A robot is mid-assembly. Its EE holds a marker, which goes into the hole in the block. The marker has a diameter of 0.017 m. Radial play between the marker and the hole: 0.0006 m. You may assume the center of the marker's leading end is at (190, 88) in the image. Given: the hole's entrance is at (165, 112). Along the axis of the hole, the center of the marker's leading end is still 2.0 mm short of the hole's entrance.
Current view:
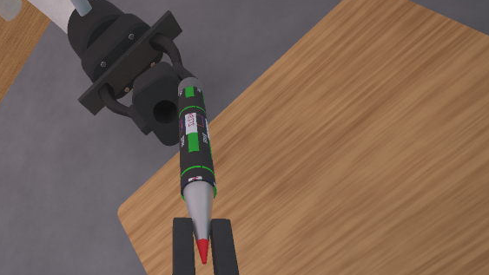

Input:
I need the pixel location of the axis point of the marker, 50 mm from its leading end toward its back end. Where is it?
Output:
(193, 127)
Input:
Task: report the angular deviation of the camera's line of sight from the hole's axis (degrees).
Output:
22.5°
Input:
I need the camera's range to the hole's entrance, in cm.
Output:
25.9 cm
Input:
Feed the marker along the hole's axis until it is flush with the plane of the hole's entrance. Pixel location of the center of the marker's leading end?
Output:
(189, 87)
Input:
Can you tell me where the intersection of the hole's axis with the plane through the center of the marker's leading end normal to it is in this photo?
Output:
(165, 113)
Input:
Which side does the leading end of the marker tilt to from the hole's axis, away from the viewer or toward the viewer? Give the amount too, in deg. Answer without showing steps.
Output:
toward, 6.5°
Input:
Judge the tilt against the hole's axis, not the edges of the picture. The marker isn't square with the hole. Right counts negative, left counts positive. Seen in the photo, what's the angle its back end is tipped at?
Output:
5.4°
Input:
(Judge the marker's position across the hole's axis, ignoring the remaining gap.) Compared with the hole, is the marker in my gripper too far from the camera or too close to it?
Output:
It's too close to the camera.
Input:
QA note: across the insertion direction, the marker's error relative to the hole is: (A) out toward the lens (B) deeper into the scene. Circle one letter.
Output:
A
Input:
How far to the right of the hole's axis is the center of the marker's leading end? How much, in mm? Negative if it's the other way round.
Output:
21
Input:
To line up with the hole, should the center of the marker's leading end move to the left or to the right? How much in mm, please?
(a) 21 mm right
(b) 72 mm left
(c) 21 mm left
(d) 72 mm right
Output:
c
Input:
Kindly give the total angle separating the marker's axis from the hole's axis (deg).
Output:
8.4°
